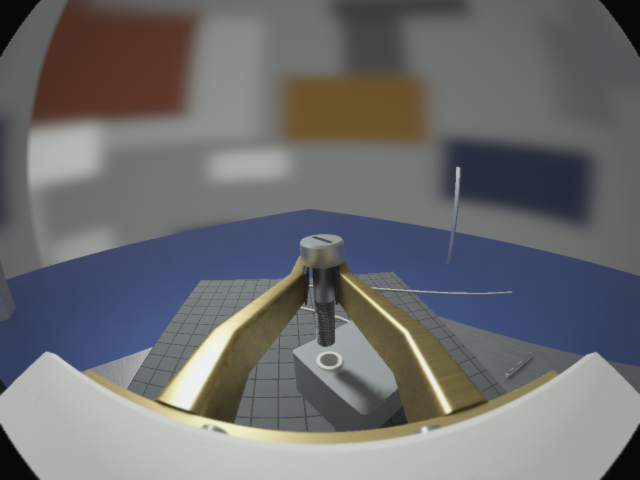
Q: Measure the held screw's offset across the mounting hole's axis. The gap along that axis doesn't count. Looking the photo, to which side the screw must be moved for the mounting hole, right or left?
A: Right
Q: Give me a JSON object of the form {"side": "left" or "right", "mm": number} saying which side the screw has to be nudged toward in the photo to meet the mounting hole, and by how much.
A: {"side": "right", "mm": 2.6}
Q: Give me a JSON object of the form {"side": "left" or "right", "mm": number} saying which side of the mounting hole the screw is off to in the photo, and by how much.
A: {"side": "left", "mm": 2.6}
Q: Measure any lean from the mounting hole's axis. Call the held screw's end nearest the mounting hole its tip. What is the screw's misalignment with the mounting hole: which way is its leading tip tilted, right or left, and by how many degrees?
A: Right, 2 degrees
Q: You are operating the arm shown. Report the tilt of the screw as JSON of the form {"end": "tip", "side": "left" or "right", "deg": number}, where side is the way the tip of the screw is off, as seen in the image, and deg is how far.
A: {"end": "tip", "side": "right", "deg": 2}
